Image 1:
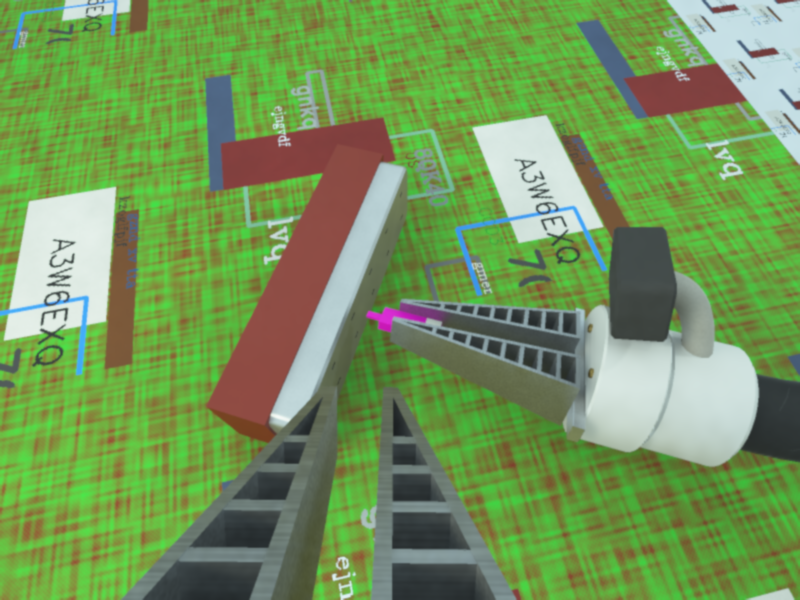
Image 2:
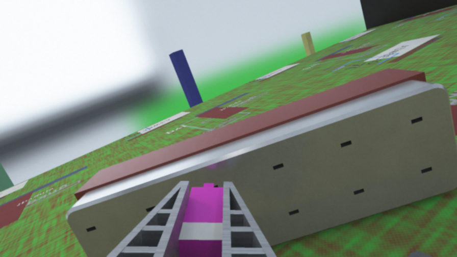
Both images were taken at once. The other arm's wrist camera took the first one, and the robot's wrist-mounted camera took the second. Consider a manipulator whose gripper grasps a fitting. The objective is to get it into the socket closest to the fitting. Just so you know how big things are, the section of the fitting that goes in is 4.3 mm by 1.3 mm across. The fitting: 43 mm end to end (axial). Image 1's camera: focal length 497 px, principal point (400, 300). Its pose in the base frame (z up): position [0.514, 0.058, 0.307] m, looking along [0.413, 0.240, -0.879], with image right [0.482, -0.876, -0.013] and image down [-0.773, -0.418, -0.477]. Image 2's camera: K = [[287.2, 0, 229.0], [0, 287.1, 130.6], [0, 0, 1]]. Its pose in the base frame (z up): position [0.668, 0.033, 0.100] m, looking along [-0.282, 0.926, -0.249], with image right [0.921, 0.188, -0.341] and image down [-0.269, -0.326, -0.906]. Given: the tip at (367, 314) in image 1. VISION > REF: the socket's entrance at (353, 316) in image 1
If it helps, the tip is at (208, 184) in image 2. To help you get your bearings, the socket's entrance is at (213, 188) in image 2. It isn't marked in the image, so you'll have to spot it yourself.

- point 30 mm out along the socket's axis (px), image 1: (401, 329)
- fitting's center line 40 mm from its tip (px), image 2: (201, 242)
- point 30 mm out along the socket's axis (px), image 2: (209, 224)
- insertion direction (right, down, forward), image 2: [0.00, -0.26, 0.96]
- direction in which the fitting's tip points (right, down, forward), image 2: [-0.01, -0.26, 0.96]
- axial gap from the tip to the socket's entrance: 9.3 mm
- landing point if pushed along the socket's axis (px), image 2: (210, 175)
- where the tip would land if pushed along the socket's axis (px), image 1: (352, 310)
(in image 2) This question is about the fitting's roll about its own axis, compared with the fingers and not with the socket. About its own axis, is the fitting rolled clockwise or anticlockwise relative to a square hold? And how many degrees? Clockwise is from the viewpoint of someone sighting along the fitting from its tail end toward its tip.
Can't tell exactly from this view: probably between 23° clockwise and 6° anticlockwise. I'd look again from closer, or from another side.
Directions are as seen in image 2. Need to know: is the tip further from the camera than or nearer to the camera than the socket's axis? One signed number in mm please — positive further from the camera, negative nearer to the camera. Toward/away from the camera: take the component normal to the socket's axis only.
-6.2
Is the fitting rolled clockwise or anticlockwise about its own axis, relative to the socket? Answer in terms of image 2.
clockwise
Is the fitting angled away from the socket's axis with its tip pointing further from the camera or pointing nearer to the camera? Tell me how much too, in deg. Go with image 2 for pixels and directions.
0°
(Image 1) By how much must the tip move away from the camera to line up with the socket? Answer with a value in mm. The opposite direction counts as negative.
+5.5
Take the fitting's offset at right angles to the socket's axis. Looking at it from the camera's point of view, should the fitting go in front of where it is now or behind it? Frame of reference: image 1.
behind
